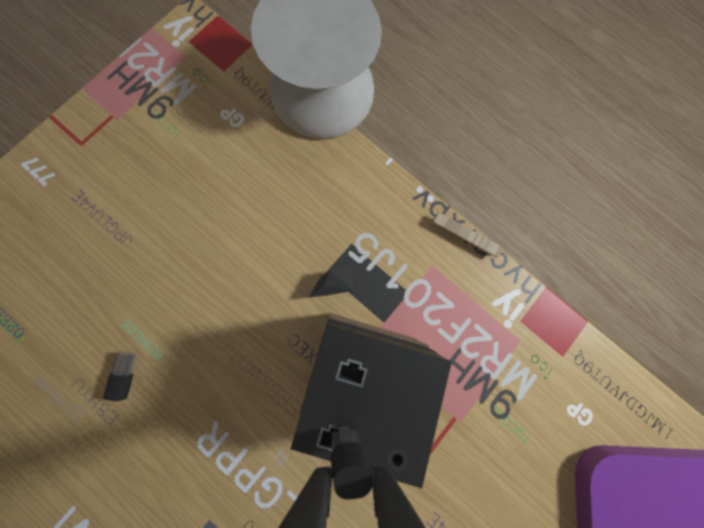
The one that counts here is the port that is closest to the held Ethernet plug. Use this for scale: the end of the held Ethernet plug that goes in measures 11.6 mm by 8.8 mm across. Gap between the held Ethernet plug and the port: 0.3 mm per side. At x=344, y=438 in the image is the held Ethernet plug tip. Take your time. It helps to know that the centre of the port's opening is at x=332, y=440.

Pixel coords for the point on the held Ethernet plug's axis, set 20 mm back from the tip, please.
x=349, y=462
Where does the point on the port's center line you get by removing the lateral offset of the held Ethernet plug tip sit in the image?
x=332, y=442
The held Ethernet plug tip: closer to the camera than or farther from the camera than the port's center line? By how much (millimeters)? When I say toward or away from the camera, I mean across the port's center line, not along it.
2.0 mm closer
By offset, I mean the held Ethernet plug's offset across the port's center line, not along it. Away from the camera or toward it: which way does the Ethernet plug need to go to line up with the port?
away
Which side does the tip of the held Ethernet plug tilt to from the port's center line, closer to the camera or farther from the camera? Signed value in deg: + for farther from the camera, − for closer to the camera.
-1.2
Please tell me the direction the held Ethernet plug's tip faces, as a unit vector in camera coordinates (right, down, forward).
[-0.14, 0.11, 0.99]
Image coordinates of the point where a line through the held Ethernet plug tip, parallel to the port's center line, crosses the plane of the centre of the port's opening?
x=344, y=436
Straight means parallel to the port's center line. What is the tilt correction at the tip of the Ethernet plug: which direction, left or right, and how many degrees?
Right, 5.6°
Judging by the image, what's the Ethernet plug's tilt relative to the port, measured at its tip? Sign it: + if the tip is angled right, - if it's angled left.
-5.6°
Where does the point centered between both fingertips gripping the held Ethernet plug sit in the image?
x=351, y=473
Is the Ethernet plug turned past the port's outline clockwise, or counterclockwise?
counterclockwise
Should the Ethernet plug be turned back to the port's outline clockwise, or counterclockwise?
clockwise
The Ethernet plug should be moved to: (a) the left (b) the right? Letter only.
a
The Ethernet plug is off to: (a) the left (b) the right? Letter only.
b
